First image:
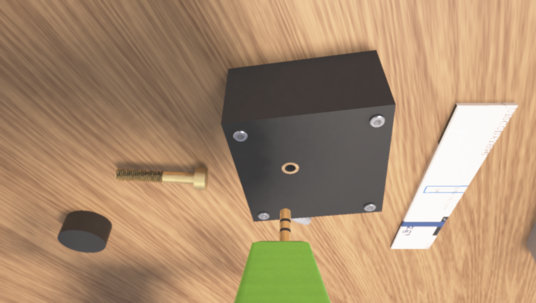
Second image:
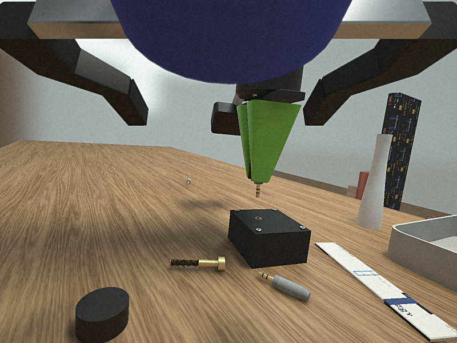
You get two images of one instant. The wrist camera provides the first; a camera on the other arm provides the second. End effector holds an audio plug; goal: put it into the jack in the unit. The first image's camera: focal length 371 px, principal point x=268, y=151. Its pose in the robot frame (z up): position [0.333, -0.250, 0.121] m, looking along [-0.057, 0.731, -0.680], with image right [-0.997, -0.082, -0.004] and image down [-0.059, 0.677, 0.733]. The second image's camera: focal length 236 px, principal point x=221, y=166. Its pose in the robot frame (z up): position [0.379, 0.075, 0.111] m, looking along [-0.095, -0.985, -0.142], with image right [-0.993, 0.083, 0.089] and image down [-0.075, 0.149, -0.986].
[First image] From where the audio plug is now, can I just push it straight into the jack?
Not yet. Swing the audio plug's back end 3 degrees right, pivoting on its tip. Move the audio plug 2.3 mm right and 2.8 mm to the far side. Then guide it straight in.
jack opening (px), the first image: x=290, y=168
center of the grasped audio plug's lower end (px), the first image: x=285, y=210
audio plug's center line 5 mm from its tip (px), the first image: x=285, y=223
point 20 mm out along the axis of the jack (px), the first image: x=292, y=213
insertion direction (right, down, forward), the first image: [0.00, -0.73, 0.68]
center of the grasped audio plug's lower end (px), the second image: x=257, y=197
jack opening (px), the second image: x=258, y=218
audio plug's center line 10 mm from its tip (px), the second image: x=258, y=187
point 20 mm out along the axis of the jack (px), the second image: x=260, y=198
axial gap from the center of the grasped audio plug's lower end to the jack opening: 20.5 mm
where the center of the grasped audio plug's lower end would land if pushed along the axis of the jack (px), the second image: x=255, y=217
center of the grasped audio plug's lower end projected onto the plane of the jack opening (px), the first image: x=284, y=163
